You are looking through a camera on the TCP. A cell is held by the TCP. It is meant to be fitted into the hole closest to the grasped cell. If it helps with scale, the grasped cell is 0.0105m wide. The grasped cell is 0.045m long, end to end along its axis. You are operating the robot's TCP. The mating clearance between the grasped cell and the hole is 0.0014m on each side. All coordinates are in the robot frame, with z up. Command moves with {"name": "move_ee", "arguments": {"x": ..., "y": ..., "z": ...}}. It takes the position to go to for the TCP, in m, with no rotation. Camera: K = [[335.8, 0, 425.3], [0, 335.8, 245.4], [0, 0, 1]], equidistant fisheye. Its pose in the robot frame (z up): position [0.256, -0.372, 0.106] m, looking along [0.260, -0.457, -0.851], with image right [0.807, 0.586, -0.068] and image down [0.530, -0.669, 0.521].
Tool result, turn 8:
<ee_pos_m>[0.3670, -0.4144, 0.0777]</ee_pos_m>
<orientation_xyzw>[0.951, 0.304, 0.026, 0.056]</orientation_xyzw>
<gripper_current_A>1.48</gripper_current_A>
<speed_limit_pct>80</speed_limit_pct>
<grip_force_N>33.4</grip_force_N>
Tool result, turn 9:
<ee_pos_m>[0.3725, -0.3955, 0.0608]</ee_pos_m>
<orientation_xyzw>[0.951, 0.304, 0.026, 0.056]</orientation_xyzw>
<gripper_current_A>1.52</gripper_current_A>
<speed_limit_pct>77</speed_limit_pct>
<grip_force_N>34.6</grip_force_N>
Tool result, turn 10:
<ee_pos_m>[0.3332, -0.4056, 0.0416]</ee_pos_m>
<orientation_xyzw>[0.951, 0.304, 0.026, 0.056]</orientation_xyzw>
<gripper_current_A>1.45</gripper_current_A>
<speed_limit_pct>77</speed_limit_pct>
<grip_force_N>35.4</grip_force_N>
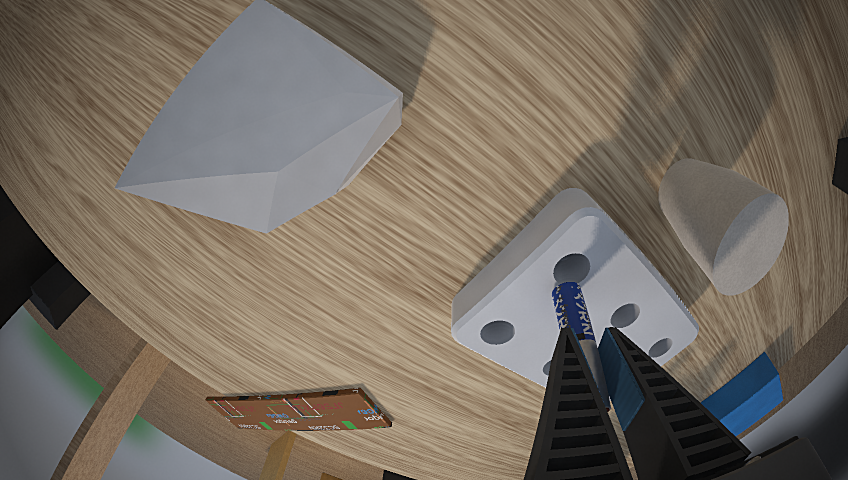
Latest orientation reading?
[0.951, 0.304, 0.026, 0.056]
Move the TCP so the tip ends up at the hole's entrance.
{"name": "move_ee", "arguments": {"x": 0.3292, "y": -0.3989, "z": 0.0403}}
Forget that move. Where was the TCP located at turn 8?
[0.3670, -0.4144, 0.0777]
